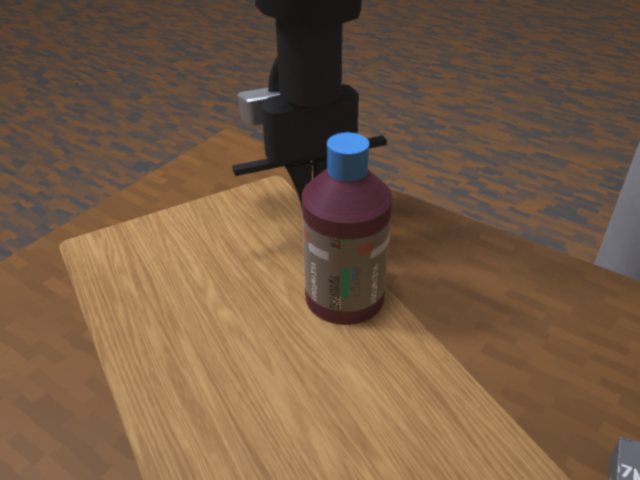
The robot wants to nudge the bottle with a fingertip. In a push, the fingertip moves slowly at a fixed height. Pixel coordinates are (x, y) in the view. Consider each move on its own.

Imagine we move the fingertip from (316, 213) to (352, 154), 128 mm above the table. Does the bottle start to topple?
Yes

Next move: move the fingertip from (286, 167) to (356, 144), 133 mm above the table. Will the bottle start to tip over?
Yes

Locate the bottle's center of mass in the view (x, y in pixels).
(345, 240)
